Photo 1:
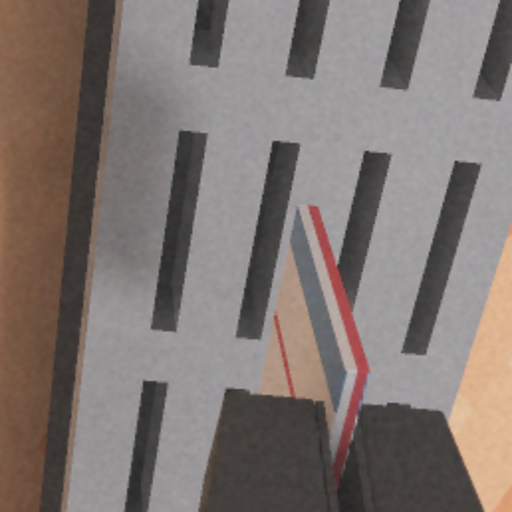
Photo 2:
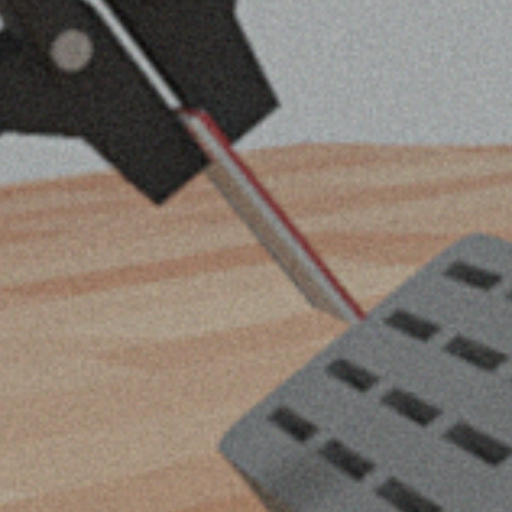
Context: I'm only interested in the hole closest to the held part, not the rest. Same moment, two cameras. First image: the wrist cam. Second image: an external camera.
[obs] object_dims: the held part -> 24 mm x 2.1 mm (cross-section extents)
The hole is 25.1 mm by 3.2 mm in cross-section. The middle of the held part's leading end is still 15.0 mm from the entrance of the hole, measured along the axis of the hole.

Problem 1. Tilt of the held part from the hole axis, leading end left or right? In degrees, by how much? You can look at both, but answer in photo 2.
0°
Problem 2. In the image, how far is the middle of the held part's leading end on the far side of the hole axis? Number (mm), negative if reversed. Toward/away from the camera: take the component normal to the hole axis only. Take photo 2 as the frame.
0.0
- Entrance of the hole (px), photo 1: x=266, y=245
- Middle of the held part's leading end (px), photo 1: x=285, y=308
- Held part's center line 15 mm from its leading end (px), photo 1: x=302, y=384
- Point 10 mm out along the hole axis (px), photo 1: x=276, y=286
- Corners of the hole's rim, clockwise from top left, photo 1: x=272, y=140, x=300, y=143, x=260, y=340, x=235, y=337
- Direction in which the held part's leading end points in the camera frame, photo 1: [-0.03, -0.59, 0.81]
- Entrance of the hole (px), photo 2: x=409, y=406
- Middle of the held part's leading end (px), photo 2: x=339, y=312
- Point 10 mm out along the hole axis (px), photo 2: x=361, y=345
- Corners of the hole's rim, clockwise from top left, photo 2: x=376, y=401, x=395, y=385, x=444, y=411, x=424, y=428
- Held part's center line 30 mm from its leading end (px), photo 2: x=190, y=126
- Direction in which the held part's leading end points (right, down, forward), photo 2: [0.64, 0.74, 0.21]
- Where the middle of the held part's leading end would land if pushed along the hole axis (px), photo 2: x=412, y=404
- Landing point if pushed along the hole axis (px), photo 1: x=269, y=245
